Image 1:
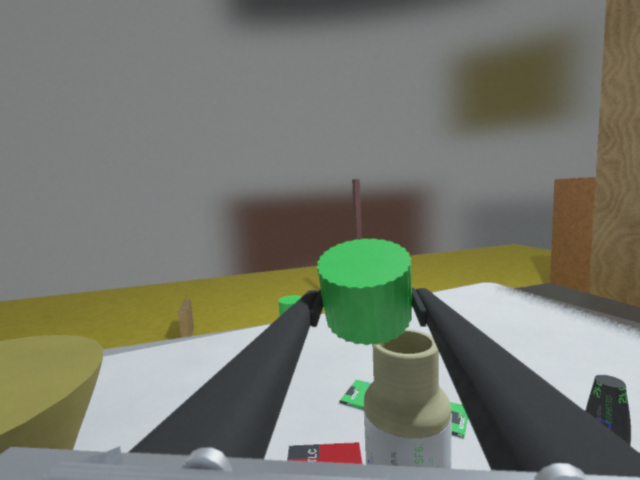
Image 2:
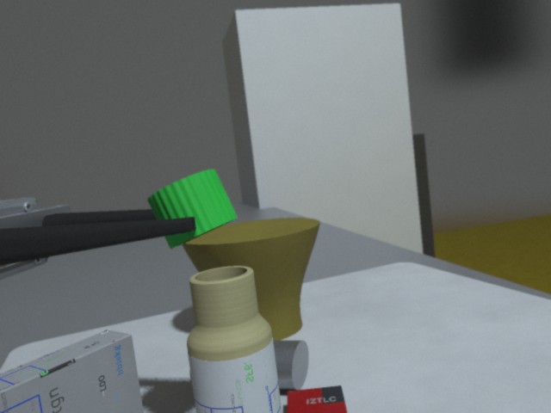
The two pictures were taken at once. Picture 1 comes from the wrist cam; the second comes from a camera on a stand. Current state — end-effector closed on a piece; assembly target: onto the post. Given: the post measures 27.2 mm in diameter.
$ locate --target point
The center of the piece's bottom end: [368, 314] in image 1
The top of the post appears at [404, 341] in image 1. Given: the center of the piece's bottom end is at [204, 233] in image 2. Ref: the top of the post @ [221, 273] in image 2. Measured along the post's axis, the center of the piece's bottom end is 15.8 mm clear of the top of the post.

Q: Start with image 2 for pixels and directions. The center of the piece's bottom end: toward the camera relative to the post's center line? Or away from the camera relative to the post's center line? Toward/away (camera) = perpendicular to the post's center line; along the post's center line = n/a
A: Away

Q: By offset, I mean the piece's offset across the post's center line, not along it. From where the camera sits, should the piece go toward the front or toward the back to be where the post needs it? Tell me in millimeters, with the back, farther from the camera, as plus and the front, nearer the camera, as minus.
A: -17.2 mm

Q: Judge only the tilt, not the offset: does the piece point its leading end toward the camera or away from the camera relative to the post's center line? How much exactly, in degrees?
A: Toward, 9°

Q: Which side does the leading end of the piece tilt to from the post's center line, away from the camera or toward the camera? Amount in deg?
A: Toward, 9°
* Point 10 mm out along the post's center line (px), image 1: [404, 318]
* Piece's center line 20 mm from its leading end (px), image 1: [364, 270]
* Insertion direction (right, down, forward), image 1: [0.05, 0.99, 0.14]
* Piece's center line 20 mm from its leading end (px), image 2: [185, 193]
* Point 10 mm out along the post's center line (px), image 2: [218, 250]
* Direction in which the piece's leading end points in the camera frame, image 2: [0.43, 0.90, -0.01]
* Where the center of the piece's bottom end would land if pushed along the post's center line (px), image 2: [209, 267]
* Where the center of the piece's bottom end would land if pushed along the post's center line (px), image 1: [369, 352]
